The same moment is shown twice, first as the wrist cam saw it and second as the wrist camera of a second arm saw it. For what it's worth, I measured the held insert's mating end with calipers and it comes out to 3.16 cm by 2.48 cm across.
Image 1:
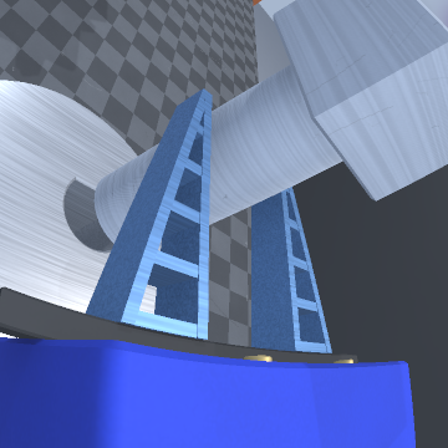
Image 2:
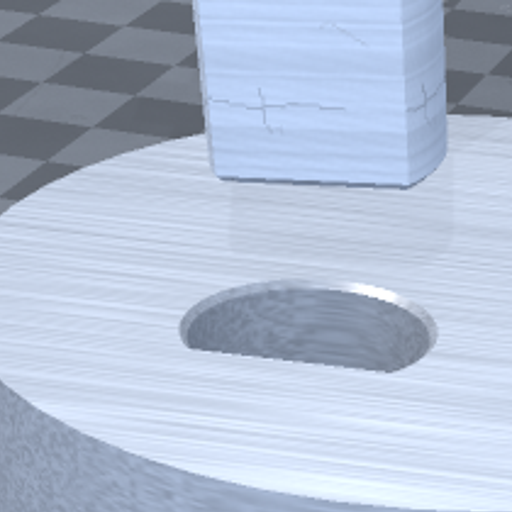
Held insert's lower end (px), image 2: (328, 161)
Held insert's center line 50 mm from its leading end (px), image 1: (237, 155)
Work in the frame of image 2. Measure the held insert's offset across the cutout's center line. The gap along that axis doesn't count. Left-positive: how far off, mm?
-2.5 mm
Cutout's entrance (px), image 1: (98, 212)
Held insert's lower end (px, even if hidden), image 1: (125, 214)
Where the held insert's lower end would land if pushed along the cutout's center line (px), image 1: (94, 229)
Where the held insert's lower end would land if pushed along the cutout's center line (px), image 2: (327, 306)
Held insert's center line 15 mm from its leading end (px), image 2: (321, 47)
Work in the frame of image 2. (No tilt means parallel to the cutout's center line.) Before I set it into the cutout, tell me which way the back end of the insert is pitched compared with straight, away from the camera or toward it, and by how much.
Toward the camera by 3.3°
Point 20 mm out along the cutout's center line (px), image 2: (309, 182)
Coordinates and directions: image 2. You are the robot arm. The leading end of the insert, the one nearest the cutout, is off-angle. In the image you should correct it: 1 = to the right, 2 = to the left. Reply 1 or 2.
2
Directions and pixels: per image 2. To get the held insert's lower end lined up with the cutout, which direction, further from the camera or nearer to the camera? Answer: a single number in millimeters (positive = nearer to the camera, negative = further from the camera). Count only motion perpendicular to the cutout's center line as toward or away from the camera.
+7.8
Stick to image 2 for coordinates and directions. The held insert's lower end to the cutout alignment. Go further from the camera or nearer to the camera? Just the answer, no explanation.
Nearer
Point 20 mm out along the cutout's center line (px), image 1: (128, 196)
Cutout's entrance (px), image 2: (308, 329)
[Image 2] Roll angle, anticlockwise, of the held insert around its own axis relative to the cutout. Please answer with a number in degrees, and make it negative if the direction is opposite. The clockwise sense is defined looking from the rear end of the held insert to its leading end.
0.0
